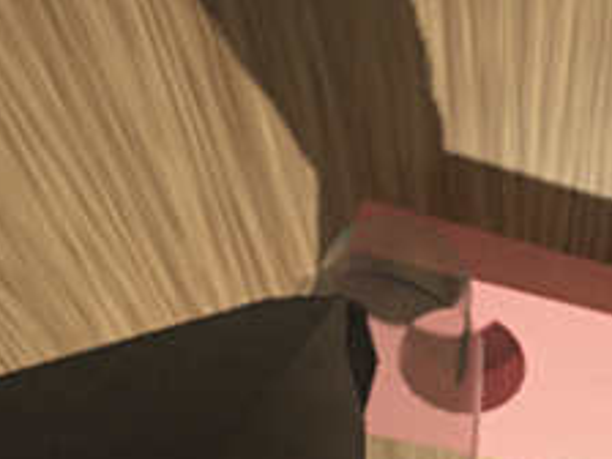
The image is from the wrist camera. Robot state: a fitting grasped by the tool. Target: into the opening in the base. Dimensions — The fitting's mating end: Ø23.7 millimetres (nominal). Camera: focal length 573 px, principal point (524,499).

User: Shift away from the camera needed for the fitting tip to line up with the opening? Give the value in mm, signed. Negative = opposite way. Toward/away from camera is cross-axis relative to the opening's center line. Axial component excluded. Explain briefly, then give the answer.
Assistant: Tip at (400,288), opening at (462,366)
Gap along the axis ≈ 2.8 mm
Pushed straight in, it lands at (402,279)
Its miss has a component of 69.1 px nearer to the camera
Scale that way ≈ 4.83 px/mm
Offset = 69.1 / 4.83 = 14.3 mm
So: 14.3
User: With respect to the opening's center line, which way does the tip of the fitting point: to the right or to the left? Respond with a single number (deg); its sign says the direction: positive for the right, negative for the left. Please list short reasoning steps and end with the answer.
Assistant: Tip at (400,288)
20 mm back along its center line: (380,364)
If it were straight, that would be at (378,365)
The difference has a component of 1.6 px to the right
At about 7.49 px/mm, that's 1.6 / 7.49 = 0.2 mm
Its back end leans asin(0.2 / 20) = 1° that way, so its tip points to the left
So: -1
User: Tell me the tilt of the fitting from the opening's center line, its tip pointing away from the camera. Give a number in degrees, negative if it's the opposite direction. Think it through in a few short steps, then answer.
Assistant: Tip at (400,288)
20 mm back along its center line: (380,364)
If it were straight, that would be at (378,365)
The difference has a component of 2.2 px nearer to the camera
At about 5.67 px/mm, that's 2.2 / 5.67 = 0.4 mm
Its back end leans asin(0.4 / 20) = 1° that way, so its tip points further from the camera
So: 1
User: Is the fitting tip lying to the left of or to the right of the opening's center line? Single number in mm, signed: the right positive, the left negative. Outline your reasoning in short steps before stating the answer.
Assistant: Tip at (400,288), opening at (462,366)
Gap along the axis ≈ 2.8 mm
Pushed straight in, it lands at (402,279)
Its miss has a component of 74.7 px to the left
Scale that way ≈ 5.82 px/mm
Offset = 74.7 / 5.82 = 12.8 mm
So: -12.8
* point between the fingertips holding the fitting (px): (364,448)
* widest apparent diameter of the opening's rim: 131 px
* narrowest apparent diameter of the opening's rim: 104 px
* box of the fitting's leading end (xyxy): [328, 217, 469, 347]
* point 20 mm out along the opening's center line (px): (451,441)
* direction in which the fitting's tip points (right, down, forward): [0.00, -0.76, 0.65]
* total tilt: 1 deg
